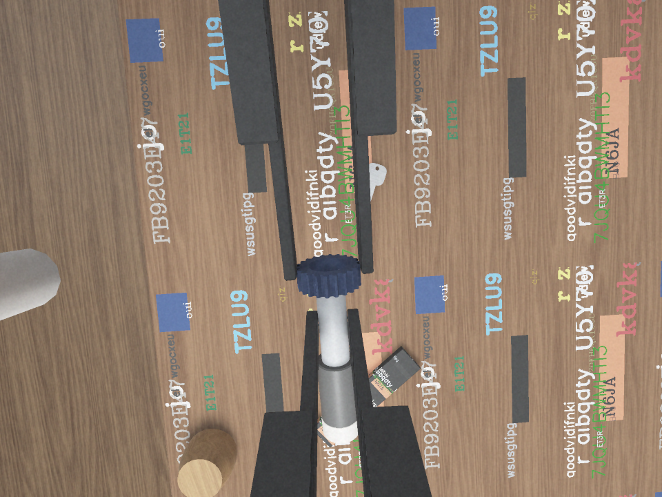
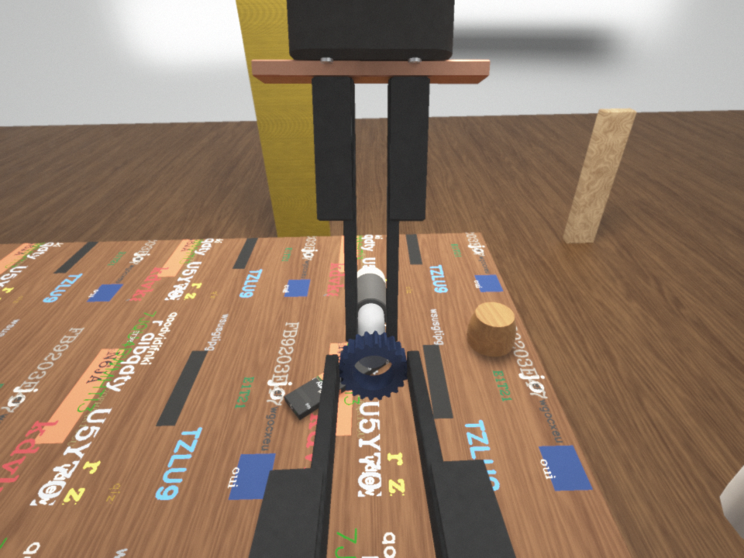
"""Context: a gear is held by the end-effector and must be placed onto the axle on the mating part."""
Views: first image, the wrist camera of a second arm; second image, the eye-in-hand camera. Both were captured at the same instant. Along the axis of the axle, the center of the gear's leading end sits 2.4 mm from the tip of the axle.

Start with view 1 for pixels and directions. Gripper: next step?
It's lined up and straight, so guide it straight on.
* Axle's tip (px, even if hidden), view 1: x=330, y=289
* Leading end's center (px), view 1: x=329, y=284
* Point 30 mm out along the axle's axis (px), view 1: x=325, y=227
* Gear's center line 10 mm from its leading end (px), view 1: x=327, y=264
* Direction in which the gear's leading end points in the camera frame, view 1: [0.07, 0.96, 0.28]
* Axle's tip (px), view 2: x=372, y=355
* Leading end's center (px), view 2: x=372, y=359
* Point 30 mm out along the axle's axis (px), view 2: x=374, y=401
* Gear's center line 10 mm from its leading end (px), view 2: x=373, y=373
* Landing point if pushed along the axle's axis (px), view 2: x=372, y=355
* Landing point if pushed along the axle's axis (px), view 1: x=330, y=289
